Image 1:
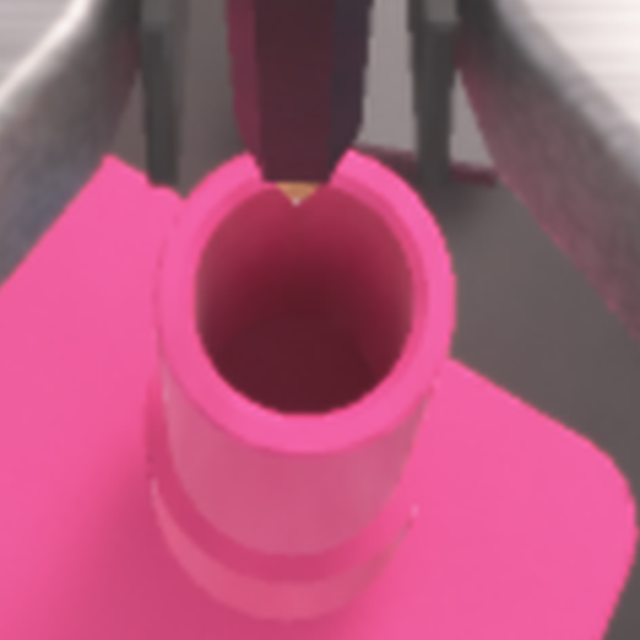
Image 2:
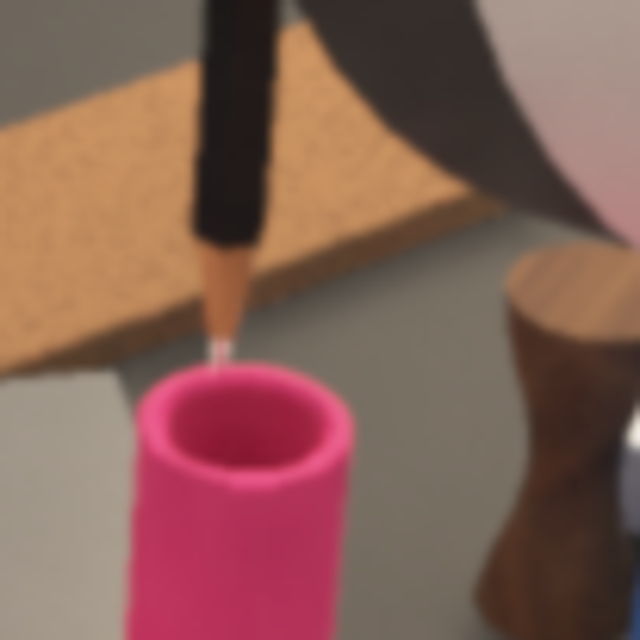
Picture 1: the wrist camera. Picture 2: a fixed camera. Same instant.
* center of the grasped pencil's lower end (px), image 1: (298, 196)
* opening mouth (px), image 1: (303, 292)
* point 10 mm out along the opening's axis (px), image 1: (308, 249)
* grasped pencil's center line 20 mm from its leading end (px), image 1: (298, 108)
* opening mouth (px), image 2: (244, 422)
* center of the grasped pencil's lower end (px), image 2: (218, 368)
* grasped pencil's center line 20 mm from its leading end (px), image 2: (230, 194)
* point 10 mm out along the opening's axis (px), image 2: (251, 333)
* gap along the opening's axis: 2.7 mm
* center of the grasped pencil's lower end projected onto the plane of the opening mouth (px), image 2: (217, 392)
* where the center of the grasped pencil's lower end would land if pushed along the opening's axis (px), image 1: (297, 208)

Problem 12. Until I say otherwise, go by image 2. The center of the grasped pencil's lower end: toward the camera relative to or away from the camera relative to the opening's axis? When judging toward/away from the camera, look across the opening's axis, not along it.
away

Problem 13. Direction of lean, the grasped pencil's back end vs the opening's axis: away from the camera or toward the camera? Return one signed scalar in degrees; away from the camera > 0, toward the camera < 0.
-3

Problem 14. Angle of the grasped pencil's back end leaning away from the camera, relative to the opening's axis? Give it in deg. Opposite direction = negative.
-3
